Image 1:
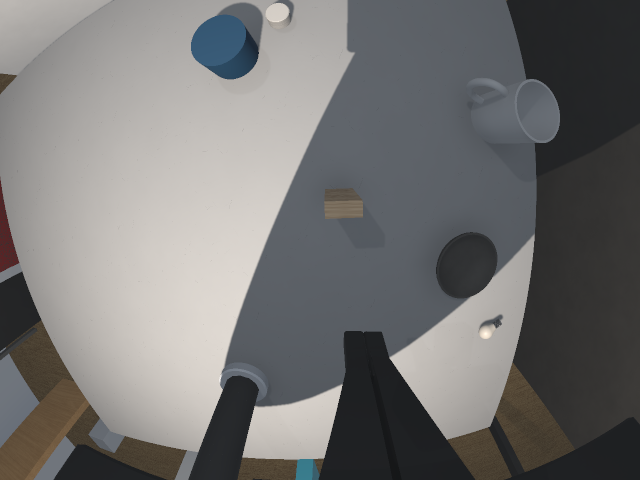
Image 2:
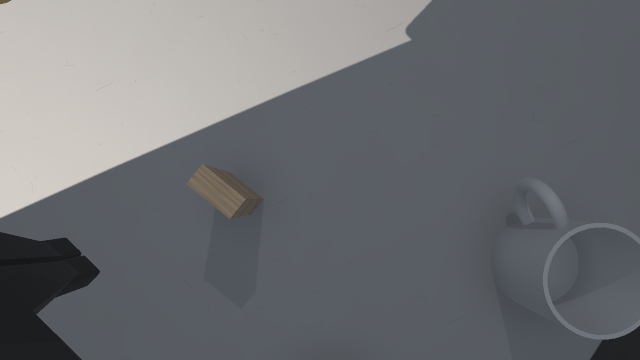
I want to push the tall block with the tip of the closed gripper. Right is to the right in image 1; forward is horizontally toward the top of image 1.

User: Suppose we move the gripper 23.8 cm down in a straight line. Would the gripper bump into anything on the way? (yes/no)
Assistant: no
